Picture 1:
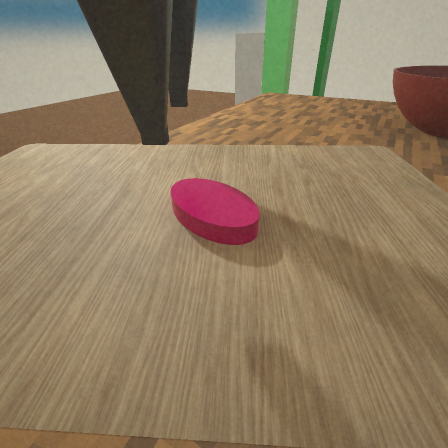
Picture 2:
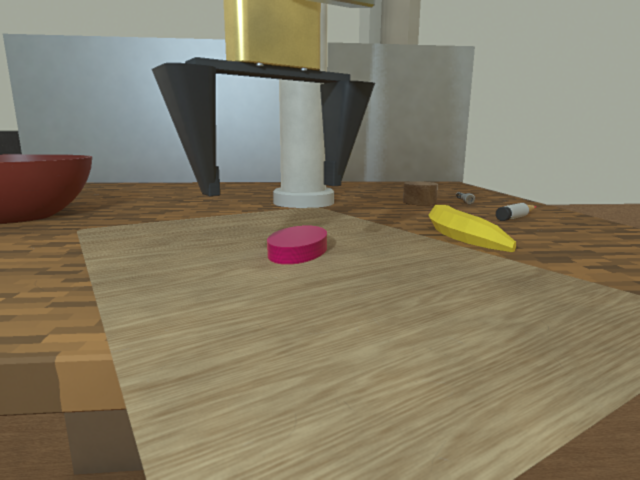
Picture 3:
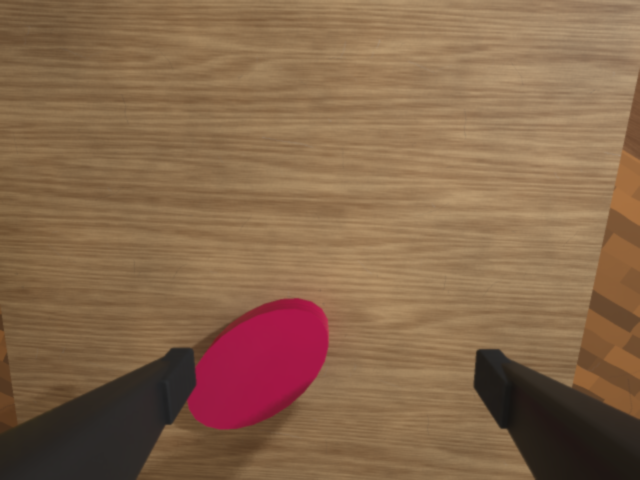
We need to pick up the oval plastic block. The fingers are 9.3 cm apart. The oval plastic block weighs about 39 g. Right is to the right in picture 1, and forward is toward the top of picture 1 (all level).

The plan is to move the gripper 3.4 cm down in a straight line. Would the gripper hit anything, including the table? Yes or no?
No
